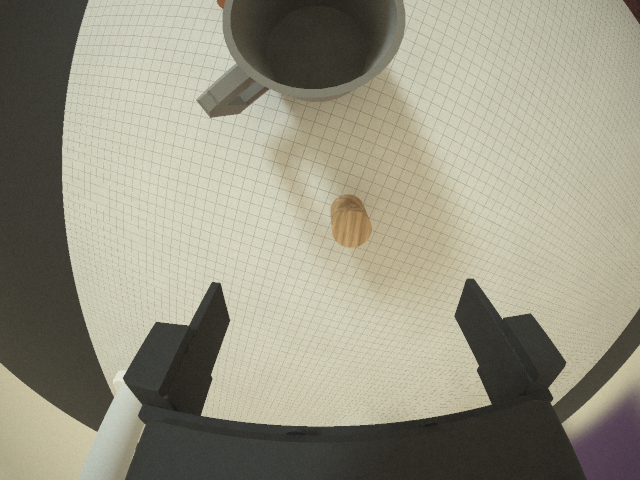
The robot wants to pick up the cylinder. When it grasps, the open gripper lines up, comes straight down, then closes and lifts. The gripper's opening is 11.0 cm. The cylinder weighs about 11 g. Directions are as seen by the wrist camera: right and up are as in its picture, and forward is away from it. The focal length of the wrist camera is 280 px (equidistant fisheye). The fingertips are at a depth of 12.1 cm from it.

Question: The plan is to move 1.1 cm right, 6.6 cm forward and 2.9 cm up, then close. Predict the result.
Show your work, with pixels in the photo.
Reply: Open fingertips: (271, 238) and (430, 237)
Their height above the table: 3.0 cm
Way in: clear.
The fingers overlap it by 0.5 cm from their tips.
Width at the pads: 2.5 cm
Once gripped, the pads press on it head-on.
Weight: about 11 g
Center of mass: (349, 219), 0.5 cm horizontally from the middle of where it's gripped
The pads can hold that.
Answer: It's held firmly, and lifts cleanly.

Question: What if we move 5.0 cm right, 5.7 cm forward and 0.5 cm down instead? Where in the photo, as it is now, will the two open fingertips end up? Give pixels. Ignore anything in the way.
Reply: (330, 291) and (481, 284)

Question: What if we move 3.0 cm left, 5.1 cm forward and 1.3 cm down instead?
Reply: (210, 302) and (378, 303)

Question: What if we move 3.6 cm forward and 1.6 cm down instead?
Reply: (246, 315) and (430, 312)

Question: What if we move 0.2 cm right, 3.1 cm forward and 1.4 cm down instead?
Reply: (247, 314) and (436, 311)
